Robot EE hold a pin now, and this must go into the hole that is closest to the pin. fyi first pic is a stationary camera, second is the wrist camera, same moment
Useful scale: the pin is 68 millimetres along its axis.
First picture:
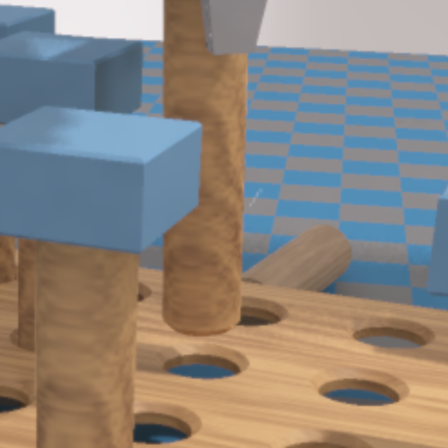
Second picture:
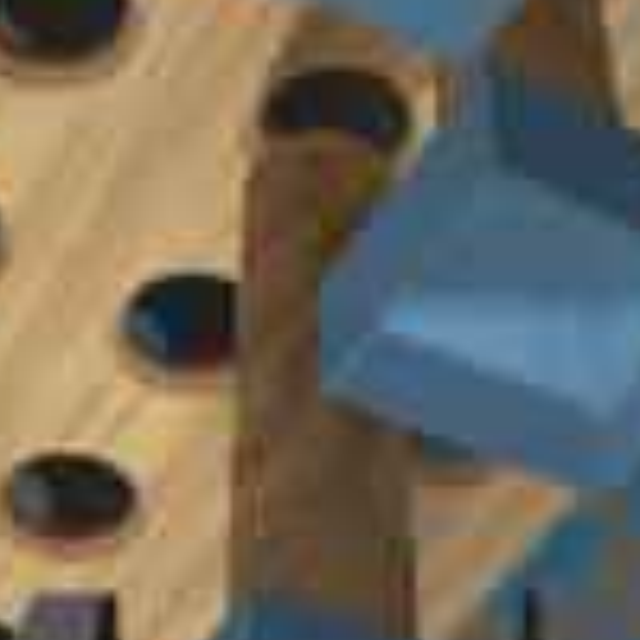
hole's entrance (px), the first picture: [201, 360]
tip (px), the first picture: [201, 325]
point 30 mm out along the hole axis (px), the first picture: [211, 186]
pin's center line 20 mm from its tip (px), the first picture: [203, 207]
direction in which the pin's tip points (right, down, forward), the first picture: [0.02, 0.89, 0.45]
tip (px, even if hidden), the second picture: [320, 183]
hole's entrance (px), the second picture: [337, 136]
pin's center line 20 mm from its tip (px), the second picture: [320, 346]
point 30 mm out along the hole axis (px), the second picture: [340, 389]
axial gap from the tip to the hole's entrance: 7.0 mm
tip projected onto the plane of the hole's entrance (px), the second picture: [320, 130]
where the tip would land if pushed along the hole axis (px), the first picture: [199, 364]
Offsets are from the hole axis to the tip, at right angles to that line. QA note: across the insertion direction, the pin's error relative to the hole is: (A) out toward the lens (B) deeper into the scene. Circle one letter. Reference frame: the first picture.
A
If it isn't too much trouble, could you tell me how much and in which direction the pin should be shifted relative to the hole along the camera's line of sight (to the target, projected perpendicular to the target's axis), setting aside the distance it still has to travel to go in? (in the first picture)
1.5 mm away from the camera
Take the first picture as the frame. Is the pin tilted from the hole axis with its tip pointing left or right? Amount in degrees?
2° right
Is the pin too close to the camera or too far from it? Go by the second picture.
Too close
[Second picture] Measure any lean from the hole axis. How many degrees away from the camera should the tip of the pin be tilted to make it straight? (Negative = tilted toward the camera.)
-2°
